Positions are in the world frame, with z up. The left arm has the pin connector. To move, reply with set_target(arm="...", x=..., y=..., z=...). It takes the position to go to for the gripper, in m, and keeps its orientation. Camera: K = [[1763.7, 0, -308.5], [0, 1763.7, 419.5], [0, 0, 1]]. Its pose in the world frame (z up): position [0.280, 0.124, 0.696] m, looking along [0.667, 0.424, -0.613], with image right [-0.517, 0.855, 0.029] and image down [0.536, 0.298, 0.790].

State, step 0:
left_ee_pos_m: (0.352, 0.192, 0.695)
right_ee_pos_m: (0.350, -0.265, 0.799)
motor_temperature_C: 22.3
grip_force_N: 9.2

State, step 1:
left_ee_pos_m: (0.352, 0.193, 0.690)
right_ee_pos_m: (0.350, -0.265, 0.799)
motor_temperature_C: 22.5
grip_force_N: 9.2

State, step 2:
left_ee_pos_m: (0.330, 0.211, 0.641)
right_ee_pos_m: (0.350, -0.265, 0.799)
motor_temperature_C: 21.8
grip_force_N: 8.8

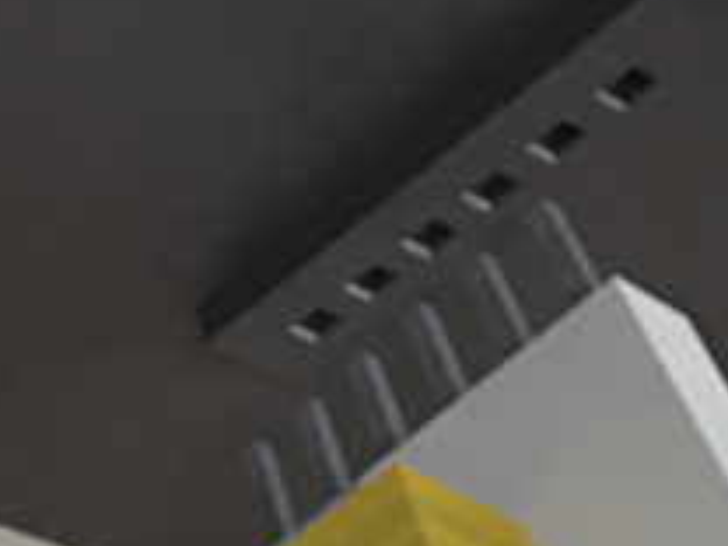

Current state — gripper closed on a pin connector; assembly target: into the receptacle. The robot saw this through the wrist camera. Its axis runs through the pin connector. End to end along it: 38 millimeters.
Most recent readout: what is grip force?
8.8 N
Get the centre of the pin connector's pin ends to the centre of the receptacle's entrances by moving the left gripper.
set_target(arm="left", x=0.322, y=0.211, z=0.636)
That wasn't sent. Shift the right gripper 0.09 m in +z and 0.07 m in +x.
set_target(arm="right", x=0.420, y=-0.265, z=0.889)
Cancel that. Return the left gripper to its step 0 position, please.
set_target(arm="left", x=0.352, y=0.192, z=0.695)
